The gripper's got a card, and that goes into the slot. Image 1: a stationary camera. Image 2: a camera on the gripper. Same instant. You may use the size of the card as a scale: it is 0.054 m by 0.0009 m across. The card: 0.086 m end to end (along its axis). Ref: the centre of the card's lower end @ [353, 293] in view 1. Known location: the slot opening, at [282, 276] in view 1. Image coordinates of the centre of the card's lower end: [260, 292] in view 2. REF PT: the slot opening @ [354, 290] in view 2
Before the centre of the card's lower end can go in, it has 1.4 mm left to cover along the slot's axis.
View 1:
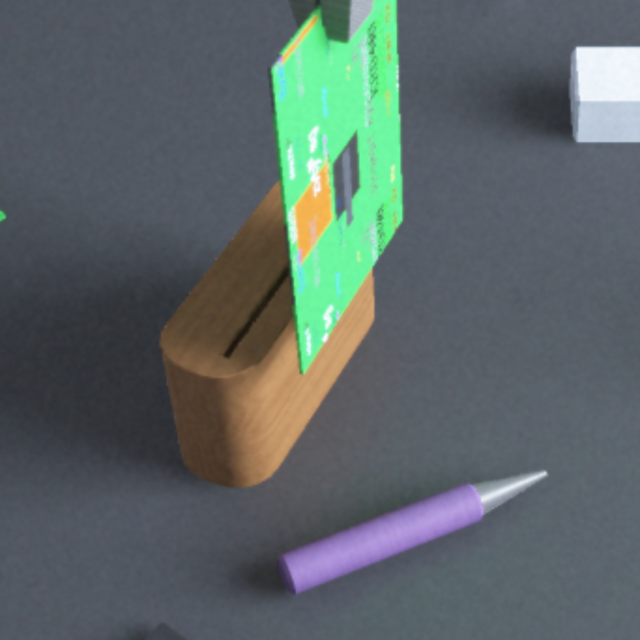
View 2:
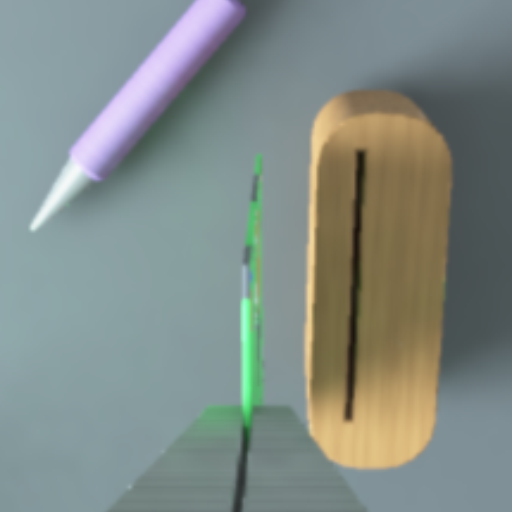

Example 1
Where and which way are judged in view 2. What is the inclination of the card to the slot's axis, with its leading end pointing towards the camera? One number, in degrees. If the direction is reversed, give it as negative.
0
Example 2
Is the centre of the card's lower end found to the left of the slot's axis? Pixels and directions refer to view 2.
yes
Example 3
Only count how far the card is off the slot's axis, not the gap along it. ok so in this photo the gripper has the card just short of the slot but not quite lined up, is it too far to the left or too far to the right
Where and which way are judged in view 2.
too far to the left
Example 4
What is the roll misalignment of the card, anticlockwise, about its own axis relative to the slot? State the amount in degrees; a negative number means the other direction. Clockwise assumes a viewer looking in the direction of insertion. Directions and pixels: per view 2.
+1
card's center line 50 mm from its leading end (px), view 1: [342, 129]
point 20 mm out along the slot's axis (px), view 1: [276, 215]
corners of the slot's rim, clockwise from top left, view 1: [331, 205], [337, 206], [229, 354], [223, 352]
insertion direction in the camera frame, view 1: [-0.01, 0.70, 0.71]
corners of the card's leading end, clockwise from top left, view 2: [256, 161], [261, 161], [263, 415], [258, 415]
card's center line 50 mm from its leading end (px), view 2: [254, 376]
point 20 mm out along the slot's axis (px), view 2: [360, 319]
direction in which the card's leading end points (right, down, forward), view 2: [0.00, -0.30, 0.95]
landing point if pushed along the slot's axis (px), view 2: [260, 290]
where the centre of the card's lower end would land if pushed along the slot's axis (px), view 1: [353, 298]
